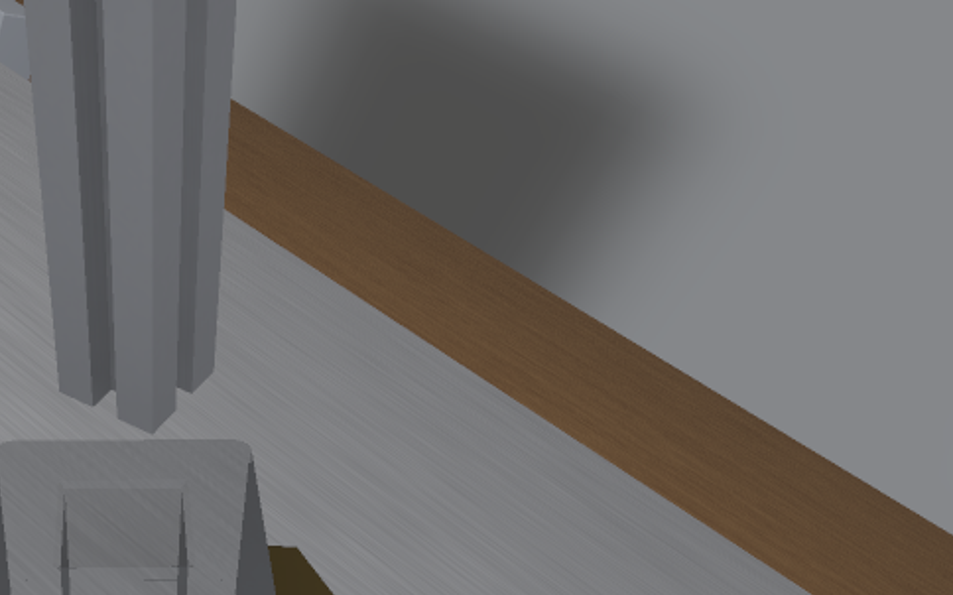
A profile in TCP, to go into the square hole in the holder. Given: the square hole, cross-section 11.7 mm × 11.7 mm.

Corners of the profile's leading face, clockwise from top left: x=59, y=391, x=123, y=333, x=213, y=371, x=152, y=434
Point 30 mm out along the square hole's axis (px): x=123, y=214
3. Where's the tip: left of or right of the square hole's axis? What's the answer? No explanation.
Right
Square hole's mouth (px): x=123, y=521
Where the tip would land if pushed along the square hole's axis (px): x=136, y=493
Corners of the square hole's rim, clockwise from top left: x=64, y=484, x=182, y=483, x=188, y=562, x=60, y=563
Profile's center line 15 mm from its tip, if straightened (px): x=138, y=218
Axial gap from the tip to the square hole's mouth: 12.7 mm
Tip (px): x=137, y=381
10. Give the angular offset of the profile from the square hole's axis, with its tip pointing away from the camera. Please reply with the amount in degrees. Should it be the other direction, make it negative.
8.1
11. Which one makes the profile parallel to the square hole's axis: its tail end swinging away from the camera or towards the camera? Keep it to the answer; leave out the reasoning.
Away
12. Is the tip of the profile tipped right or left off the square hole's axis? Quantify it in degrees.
1.1° right
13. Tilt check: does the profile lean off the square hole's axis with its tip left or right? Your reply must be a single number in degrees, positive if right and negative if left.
1.1
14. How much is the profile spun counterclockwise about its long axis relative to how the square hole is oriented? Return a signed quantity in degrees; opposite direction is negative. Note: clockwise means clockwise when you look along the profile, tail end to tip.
-35.4
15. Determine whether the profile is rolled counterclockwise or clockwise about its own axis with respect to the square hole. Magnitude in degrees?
35.4° clockwise
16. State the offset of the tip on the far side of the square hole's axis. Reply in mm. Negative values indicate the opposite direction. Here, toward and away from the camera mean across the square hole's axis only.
4.4
